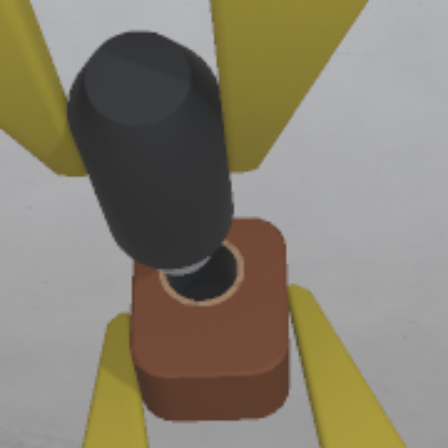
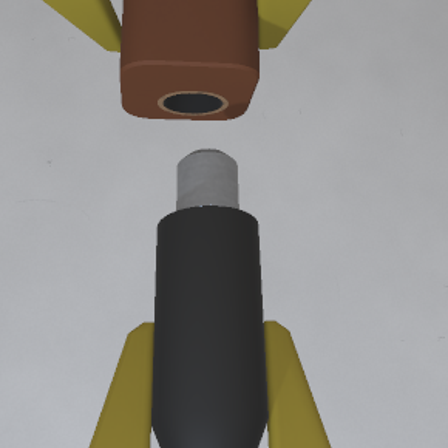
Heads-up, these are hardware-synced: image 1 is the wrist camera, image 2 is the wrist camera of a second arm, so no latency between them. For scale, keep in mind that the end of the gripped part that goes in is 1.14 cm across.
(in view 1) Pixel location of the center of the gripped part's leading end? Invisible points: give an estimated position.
(178,243)

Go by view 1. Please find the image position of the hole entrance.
(201,269)

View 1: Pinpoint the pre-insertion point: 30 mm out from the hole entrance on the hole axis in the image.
(187,157)

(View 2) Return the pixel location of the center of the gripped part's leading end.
(207,159)

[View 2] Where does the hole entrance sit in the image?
(193,103)

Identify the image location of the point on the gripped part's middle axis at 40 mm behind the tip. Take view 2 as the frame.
(209,379)

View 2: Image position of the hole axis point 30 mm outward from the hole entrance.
(190,256)

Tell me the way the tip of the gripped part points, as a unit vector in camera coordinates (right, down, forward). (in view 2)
[-0.06, -0.83, 0.55]

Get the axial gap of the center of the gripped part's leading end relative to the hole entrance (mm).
12.2 mm

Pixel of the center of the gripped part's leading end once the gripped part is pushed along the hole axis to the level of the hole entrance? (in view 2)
(207,99)

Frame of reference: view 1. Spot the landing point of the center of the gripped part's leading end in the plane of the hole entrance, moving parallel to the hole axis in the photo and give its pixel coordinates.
(185,284)

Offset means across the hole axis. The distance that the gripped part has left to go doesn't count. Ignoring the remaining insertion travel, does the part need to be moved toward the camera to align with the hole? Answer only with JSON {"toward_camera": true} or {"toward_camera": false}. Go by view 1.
{"toward_camera": false}

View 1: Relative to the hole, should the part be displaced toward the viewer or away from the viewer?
Away from the viewer

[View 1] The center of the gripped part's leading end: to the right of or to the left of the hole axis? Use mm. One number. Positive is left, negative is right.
3.0

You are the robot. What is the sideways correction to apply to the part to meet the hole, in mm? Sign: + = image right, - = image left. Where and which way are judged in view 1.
+3.0 mm

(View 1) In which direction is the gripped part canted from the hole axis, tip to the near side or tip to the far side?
far side

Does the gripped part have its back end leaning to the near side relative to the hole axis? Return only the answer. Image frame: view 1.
yes

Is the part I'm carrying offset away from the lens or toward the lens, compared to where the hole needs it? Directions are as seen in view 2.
It's offset toward the lens.

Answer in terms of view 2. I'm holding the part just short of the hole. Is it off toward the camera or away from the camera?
It's off toward the camera.

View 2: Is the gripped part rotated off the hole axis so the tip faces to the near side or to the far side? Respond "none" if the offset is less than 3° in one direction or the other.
far side

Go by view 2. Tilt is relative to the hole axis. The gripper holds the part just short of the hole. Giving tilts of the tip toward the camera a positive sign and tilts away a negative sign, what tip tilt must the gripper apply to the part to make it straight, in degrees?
+13°
